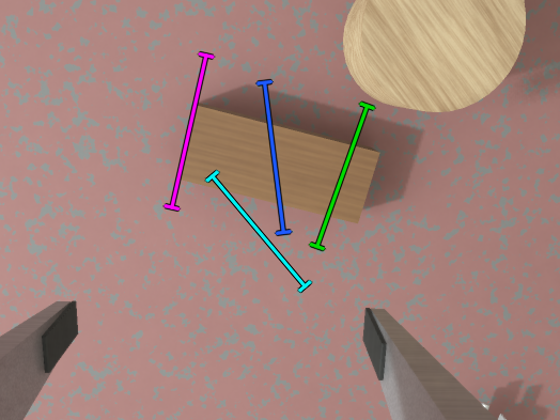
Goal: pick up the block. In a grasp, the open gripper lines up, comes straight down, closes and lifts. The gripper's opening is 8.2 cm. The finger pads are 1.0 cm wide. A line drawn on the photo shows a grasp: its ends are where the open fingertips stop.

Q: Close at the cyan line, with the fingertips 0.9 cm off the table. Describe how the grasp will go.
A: A finger hits the block on the way in.
